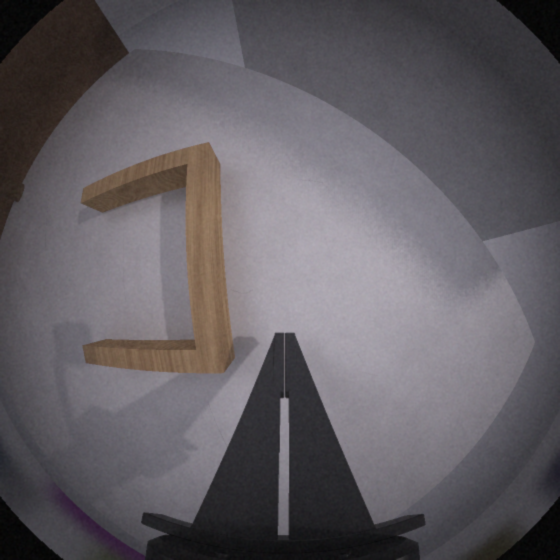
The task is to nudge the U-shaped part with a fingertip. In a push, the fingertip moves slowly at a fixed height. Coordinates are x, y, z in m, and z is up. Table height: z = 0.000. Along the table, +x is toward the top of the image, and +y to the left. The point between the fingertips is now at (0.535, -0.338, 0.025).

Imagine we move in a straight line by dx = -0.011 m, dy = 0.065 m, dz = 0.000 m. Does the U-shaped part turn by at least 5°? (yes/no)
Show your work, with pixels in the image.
The push goes from (284, 336) to (189, 348).
In the image, it goes mostly left.
The center of mass is at (158, 259). Projected to the push's height, it's at (152, 257).
The push's line passes below the center of mass.
Pushing left, below the center of mass, turns it clockwise.
Answer: yes

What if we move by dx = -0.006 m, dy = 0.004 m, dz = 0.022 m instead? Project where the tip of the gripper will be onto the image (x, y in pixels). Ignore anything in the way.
(276, 355)

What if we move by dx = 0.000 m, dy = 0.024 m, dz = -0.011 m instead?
(250, 332)

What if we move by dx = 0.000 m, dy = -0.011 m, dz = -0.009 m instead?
(300, 333)
